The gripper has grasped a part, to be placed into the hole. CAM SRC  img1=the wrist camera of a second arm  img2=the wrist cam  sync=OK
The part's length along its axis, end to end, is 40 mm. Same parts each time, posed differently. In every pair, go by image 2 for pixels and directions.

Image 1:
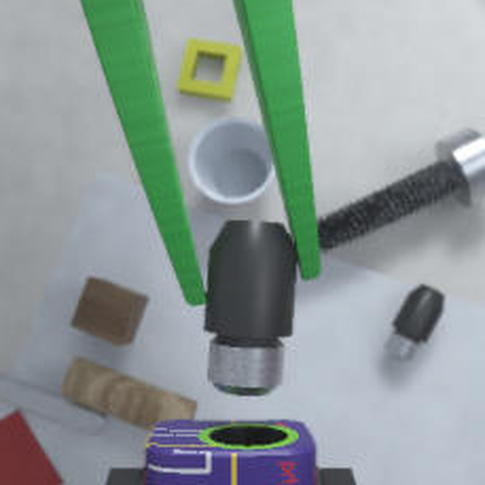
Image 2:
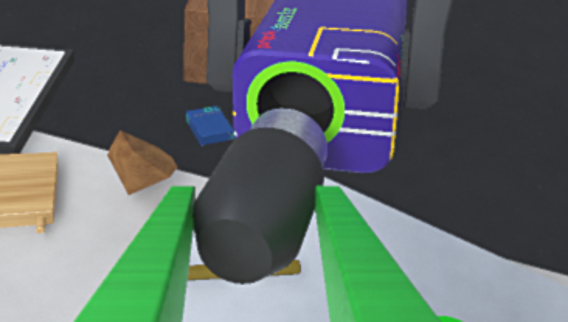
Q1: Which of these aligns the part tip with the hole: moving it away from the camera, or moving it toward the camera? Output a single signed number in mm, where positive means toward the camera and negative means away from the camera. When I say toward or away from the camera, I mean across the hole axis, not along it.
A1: 1.8
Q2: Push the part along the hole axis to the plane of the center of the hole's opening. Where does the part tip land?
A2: (298, 116)
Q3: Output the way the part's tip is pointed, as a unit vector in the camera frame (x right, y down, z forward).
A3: [0.29, -0.43, 0.86]

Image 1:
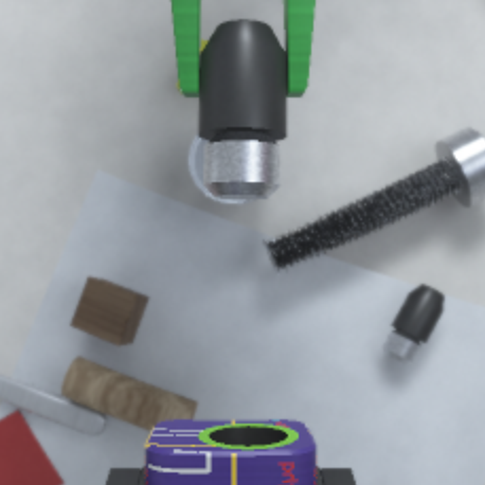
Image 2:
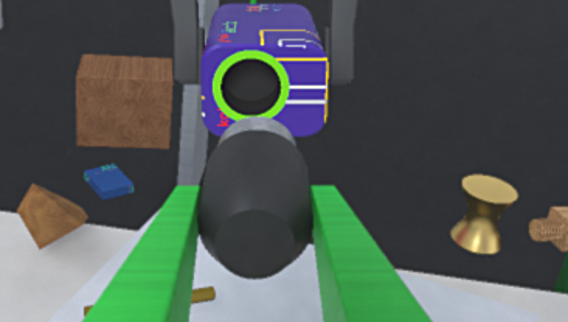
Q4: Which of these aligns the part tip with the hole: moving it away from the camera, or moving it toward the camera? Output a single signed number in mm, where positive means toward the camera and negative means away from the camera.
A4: -3.9
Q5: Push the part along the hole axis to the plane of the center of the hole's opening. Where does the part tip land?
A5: (256, 75)
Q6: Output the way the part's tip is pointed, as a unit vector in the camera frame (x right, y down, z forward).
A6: [0.02, -0.33, 0.94]
